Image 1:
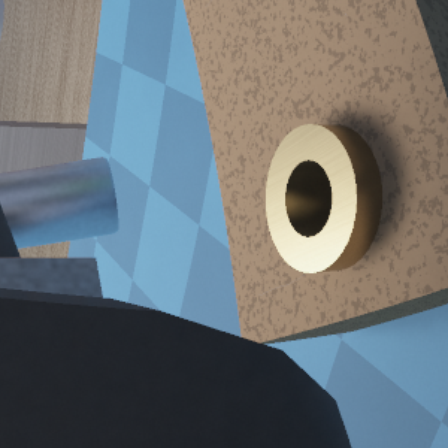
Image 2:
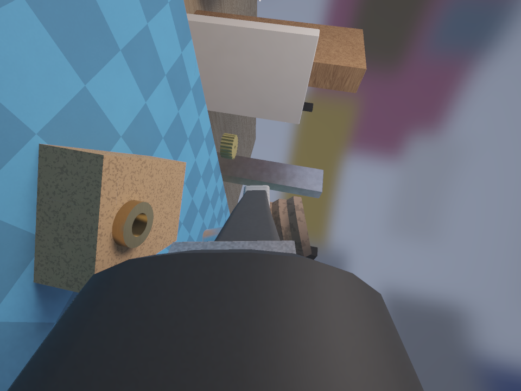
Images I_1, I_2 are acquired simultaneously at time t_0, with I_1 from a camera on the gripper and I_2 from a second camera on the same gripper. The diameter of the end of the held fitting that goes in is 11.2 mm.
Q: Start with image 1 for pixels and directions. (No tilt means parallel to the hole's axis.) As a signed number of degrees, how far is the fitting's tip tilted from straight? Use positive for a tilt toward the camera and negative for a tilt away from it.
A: +19°
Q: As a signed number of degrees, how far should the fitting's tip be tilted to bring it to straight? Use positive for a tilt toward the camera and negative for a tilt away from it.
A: -19°
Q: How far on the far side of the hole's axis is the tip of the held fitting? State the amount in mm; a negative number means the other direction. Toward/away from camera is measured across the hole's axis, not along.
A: -1.1
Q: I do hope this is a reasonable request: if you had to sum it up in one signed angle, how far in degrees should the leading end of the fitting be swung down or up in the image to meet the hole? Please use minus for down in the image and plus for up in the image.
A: -9°
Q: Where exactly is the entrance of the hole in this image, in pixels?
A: [307, 198]
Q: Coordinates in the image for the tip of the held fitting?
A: [112, 194]
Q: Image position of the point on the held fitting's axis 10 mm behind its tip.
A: [43, 205]
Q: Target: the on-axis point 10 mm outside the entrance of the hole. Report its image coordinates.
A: [260, 199]
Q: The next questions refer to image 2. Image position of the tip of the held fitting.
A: [207, 240]
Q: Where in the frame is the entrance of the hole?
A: [139, 224]
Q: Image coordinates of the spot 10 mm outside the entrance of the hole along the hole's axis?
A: [157, 228]
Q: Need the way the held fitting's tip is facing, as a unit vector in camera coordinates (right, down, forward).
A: [-0.97, 0.18, 0.17]
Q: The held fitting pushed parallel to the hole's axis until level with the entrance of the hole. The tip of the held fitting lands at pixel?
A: [140, 226]
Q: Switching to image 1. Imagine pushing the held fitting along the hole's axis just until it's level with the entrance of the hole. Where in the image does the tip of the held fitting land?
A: [311, 192]
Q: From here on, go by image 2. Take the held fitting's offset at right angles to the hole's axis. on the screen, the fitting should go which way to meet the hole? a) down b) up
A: b
